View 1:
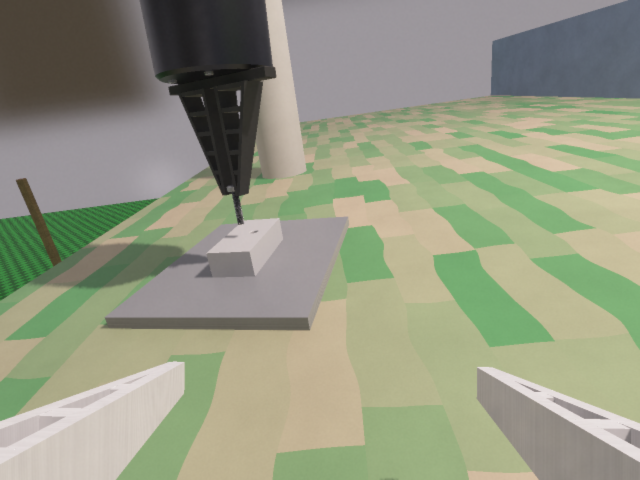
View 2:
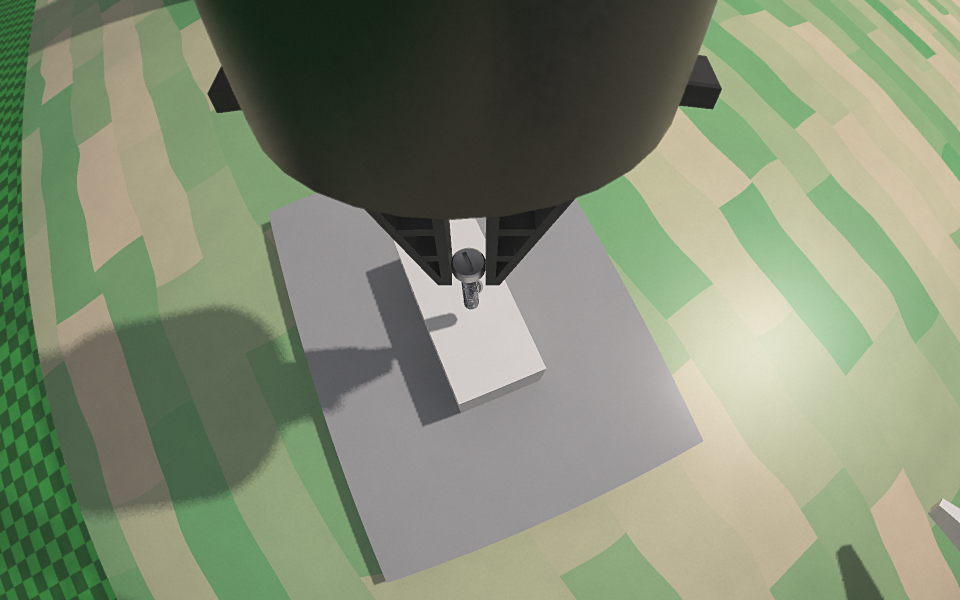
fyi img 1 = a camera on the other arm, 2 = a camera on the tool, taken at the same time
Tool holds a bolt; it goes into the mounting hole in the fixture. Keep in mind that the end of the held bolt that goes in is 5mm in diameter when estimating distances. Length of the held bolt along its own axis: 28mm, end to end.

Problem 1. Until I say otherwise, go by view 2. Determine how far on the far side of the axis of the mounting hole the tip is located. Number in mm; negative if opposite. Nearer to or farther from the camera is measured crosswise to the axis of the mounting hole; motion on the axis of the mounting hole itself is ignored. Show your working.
View 2: tip at (471, 302), mounting hole at (472, 286)
View 1: tip at (241, 224), mounting hole at (253, 231)
Let g be the gap along the axis, d the offset away from view 2's camera, and s the offset to the right in view 2
s ≈ -0.7 mm
In view 2 it looks -5.1 mm out along the axis: 0.39 g + 0.92 d = -5.1
In view 1 it looks 7.1 mm out along the axis: 0.95 g + 0.22 d - 0.22 s = 7.1
Solving: g = 9.5 mm, d = -9.6 mm
Final answer: -9.6
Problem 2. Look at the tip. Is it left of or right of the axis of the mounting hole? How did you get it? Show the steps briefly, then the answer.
Tip at (471, 302), mounting hole at (472, 286)
Gap along the axis ≈ 9.5 mm
Pushed straight in, it lands at (471, 313)
Its miss has a component of 2.1 px left
Scale that way ≈ 2.93 px/mm
Offset = 2.1 / 2.93 = 0.7 mm
Final answer: Left
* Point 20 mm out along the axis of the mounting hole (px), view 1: (248, 205)
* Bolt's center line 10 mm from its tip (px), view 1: (238, 210)
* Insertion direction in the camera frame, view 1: [0.13, 0.92, 0.36]
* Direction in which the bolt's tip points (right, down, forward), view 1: [0.12, 0.94, 0.32]
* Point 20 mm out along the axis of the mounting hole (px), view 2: (472, 261)
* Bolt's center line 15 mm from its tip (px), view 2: (469, 282)
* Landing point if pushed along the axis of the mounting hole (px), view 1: (244, 236)
